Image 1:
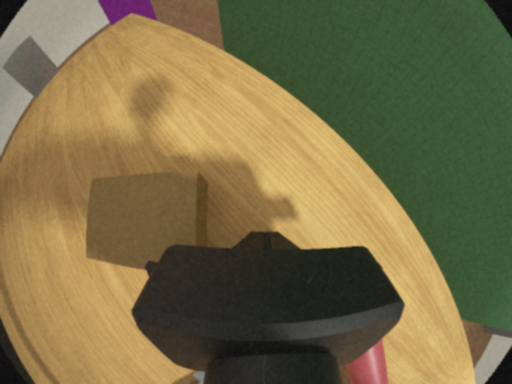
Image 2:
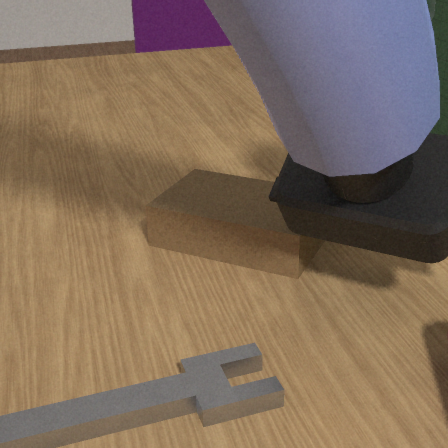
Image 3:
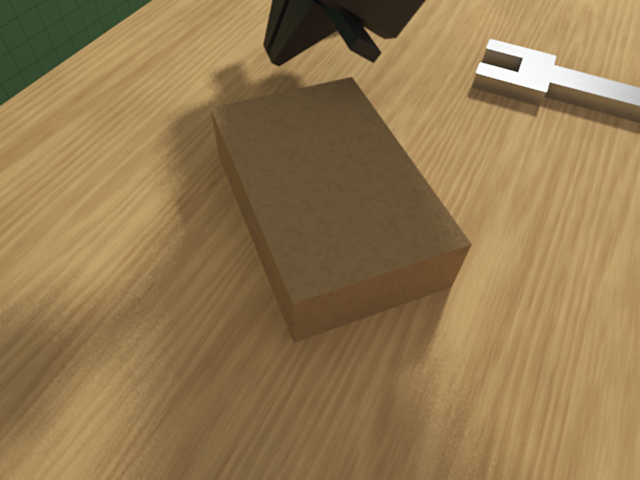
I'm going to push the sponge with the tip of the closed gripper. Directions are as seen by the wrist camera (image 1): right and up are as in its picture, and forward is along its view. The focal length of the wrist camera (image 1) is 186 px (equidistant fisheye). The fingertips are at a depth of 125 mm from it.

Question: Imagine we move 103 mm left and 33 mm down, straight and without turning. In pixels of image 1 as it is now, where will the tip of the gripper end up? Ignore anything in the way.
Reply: [140, 266]

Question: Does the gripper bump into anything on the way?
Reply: Yes

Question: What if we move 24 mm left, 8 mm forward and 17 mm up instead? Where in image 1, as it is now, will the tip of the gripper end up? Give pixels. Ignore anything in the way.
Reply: [231, 208]

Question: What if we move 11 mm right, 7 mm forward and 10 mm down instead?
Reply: [279, 244]
